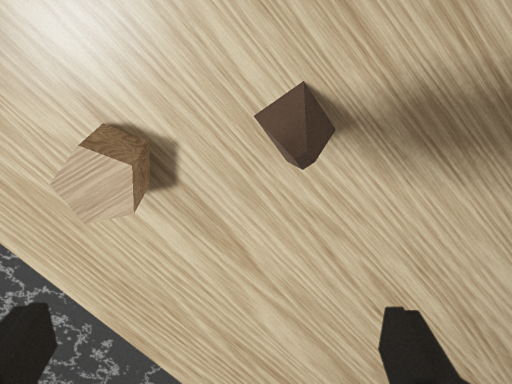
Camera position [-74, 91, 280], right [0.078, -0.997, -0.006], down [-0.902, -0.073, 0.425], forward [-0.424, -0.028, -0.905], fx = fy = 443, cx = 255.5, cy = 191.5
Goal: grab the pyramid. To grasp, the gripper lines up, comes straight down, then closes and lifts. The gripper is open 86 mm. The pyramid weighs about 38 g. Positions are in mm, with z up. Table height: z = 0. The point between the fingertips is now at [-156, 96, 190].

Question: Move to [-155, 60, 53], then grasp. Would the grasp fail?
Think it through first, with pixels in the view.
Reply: Open fingertips: [225, 152] and [383, 154]
Their height above the table: 53 mm
Way in: clear.
The fingers overlap it by 15 mm from their tips.
Width at the pads: 19 mm
Once gripped, the pads press on it about 20° from head-on.
Weight: about 38 g
Center of mass: [297, 132], 2 mm horizontally from the middle of where it's gripped
The pads can hold that.
Answer: No.

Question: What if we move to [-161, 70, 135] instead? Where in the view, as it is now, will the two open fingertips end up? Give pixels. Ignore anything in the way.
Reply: [184, 237] and [409, 239]
